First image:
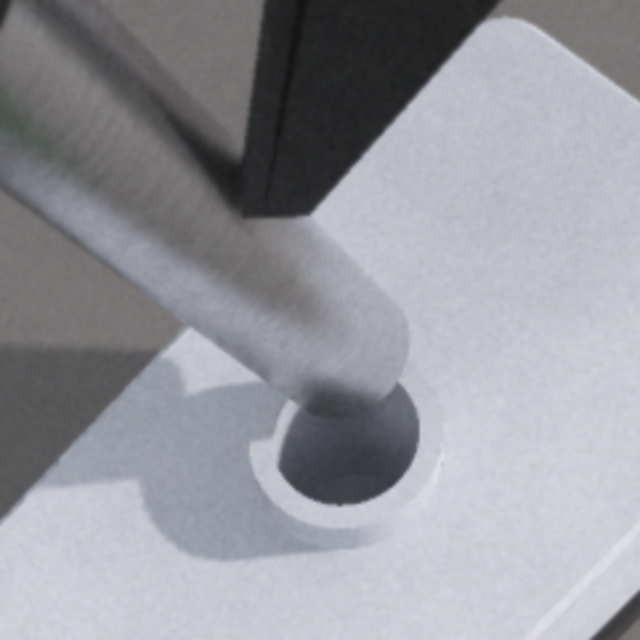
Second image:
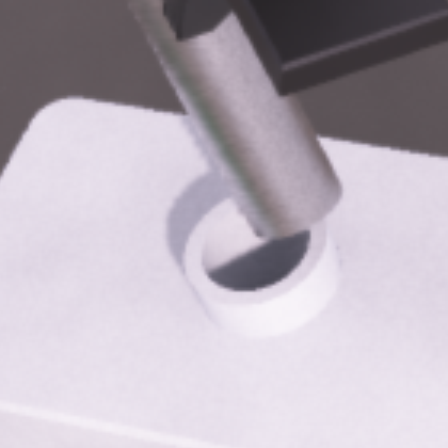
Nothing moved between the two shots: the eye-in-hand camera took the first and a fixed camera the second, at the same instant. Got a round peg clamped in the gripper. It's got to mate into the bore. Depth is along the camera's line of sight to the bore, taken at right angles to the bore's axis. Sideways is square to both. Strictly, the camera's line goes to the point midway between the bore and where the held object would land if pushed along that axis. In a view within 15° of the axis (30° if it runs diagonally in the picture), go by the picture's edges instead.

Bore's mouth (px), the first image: (344, 435)
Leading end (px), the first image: (346, 353)
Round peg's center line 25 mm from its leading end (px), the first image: (237, 260)
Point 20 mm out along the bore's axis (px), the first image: (337, 353)
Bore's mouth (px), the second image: (255, 246)
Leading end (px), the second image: (297, 207)
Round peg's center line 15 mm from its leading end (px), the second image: (250, 119)
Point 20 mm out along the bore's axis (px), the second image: (212, 154)
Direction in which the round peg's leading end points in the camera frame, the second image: [0.39, 0.75, 0.53]
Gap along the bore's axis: 3.6 mm
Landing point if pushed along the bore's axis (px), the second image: (304, 224)
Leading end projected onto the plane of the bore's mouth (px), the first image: (347, 368)
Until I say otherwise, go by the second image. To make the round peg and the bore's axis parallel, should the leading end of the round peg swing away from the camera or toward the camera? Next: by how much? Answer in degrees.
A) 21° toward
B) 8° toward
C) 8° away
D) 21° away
D
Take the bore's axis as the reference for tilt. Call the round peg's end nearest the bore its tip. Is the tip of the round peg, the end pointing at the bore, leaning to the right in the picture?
Yes
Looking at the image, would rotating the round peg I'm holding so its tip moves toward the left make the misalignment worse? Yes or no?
No
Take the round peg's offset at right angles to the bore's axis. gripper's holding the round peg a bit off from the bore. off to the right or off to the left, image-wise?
to the right
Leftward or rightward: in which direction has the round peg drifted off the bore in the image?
Rightward
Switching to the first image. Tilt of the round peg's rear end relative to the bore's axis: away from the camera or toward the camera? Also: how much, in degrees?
Toward, 1°
